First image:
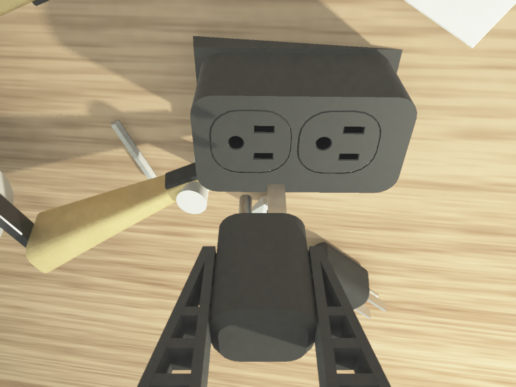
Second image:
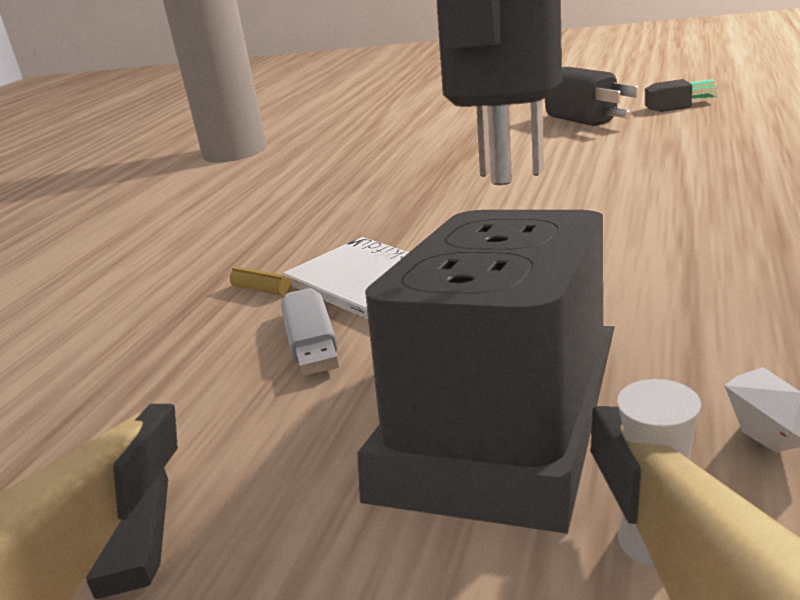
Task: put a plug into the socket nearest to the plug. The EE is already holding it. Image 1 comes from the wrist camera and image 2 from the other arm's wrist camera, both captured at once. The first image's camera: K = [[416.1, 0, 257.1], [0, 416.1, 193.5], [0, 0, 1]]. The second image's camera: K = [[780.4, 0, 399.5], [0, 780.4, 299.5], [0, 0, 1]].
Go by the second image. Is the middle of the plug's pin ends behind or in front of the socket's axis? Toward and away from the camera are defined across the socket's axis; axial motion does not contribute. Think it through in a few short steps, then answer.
The second image: leading end at [507, 178], socket at [467, 271]
The first image: leading end at [261, 198], socket at [250, 143]
Let g be the gap along the axis, d the offset away from the second image's camera, and s the offset to the right in the second image
s ≈ 10.6 mm
In the second image it looks 21.1 mm out along the axis: 0.95 g + 0.3 d - 0.01 s = 21.1
In the first image it looks 4.5 mm across the axis (right is positive): 0.96 d + 0.29 s = 4.5
Solving: g = 21.9 mm, d = 1.5 mm
So: Behind
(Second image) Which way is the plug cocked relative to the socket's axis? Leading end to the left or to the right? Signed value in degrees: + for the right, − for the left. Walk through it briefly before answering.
Leading end at [507, 178]
30 mm back along its center line: [501, 44]
If it were straight, that would be at [501, 44]
The difference has a component of 0.0 px to the left
At about 4.57 px/mm, that's 0.0 / 4.57 = 0.0 mm
Its tail end leans asin(0.0 / 30) = 0° that way
So: 0
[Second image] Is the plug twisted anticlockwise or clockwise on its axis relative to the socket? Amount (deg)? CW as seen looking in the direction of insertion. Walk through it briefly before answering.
Across its leading end, its midline runs from [477, 178] to [537, 177]
Matched to the socket, that would run from [478, 178] to [537, 177]
So it's rolled about 1° anticlockwise
So: 1 degree anticlockwise
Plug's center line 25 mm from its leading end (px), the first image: [262, 249]
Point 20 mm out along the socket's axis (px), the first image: [249, 174]
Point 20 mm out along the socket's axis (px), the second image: [462, 189]
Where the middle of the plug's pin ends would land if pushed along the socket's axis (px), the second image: [511, 266]
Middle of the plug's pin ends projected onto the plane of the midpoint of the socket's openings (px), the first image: [261, 163]
